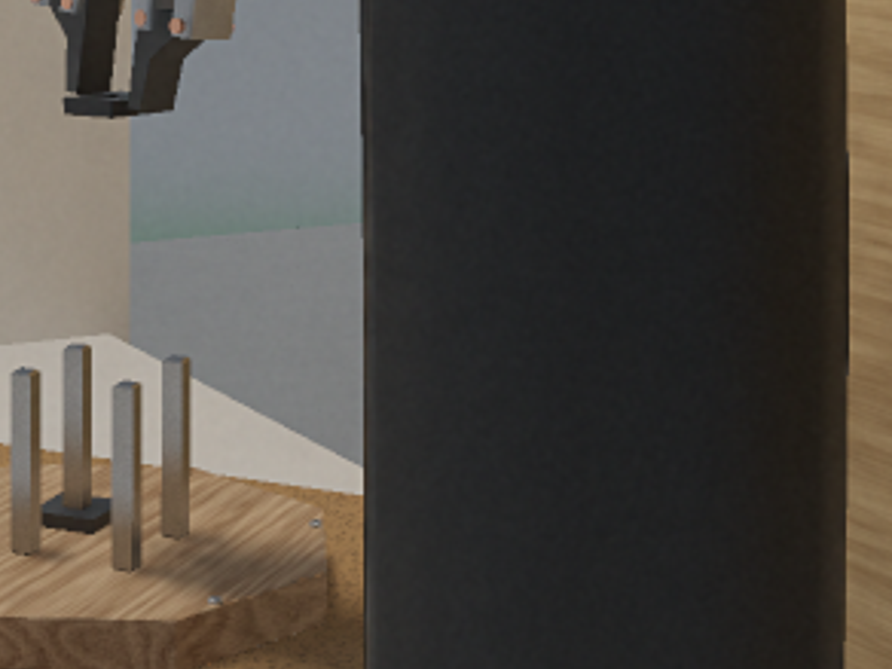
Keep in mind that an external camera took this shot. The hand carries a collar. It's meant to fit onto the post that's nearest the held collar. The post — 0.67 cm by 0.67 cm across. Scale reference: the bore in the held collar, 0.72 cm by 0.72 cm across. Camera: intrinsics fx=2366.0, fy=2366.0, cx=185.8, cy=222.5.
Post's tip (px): [127, 383]
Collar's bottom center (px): [116, 113]
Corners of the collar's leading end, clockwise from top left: [62, 114], [120, 107], [170, 111], [111, 118]
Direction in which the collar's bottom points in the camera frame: [0.04, 0.99, 0.15]
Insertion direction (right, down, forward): [-0.01, 0.98, 0.19]
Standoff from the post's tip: 80 mm
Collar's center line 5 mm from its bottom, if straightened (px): [116, 95]
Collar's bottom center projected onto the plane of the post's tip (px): [115, 382]
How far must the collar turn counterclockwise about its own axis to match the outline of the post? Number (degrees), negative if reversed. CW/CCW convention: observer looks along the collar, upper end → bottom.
23
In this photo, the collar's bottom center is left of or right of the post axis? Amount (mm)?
Left, 4 mm
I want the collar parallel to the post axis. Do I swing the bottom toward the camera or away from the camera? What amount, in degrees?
Away, 3 degrees
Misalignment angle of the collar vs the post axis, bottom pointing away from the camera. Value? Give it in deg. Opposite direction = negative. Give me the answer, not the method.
-3
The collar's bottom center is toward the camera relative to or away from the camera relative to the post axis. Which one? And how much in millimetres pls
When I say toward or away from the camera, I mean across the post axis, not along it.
Can't tell exactly from this view: somewhere between 11 mm toward and 4 mm away. I'd look again from closer, or from another side.
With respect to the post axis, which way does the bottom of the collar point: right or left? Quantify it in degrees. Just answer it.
Right, 2 degrees
